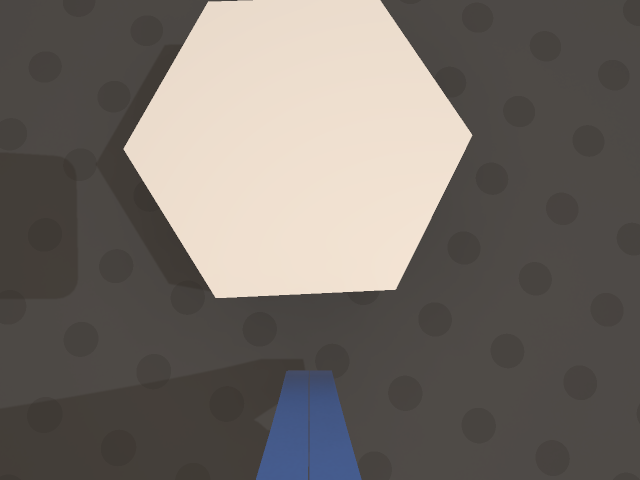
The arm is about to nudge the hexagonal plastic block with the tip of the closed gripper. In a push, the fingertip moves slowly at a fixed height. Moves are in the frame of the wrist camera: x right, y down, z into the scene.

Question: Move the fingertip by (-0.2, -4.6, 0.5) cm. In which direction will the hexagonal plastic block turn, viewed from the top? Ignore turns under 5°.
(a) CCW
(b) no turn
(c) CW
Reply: b

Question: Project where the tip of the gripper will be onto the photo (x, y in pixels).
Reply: (302, 214)

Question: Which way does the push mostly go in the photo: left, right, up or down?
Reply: up

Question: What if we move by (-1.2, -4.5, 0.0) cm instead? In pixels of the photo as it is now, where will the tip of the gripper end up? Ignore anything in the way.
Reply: (265, 218)
